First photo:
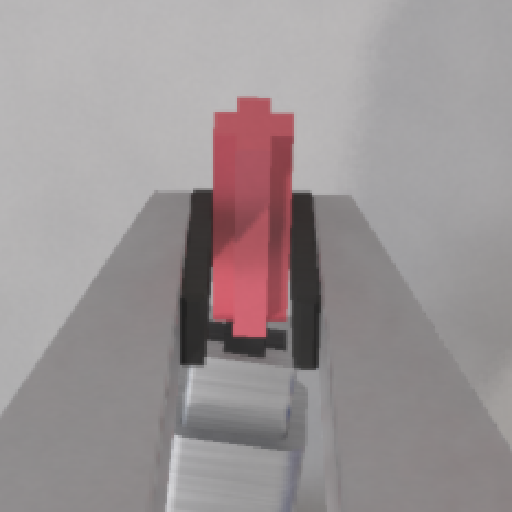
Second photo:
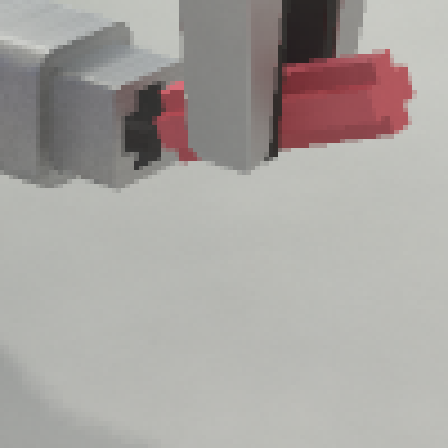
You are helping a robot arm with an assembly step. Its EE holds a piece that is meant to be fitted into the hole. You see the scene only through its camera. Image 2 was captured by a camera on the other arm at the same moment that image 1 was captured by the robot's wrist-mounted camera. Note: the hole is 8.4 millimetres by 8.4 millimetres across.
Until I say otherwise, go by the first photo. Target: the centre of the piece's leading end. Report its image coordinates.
(250,308)
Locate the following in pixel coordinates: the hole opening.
(245,335)
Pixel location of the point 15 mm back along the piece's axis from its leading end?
(252,199)
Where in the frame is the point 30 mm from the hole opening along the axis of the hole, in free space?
(285,59)
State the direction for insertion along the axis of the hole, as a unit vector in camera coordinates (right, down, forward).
[-0.12, 0.95, 0.30]
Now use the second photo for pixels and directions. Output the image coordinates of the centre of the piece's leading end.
(178,122)
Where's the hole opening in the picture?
(149,125)
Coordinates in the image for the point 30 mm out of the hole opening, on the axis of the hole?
(402,204)
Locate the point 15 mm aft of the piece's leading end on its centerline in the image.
(306,104)
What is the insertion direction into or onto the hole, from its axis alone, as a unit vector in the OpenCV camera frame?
[-0.78, -0.22, 0.59]
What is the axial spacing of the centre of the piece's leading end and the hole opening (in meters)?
0.004
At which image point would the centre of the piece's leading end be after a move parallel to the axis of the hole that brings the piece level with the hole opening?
(149,113)
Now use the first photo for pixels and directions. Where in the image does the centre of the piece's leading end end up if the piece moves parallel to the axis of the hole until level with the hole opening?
(245,341)
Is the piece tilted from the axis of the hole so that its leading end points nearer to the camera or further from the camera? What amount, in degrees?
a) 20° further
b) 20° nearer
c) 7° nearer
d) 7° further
a
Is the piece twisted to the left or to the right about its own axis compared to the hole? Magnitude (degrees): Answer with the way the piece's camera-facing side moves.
3° right
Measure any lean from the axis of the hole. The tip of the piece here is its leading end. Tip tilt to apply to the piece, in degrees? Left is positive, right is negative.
+5°
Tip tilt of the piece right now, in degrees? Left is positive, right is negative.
-5°
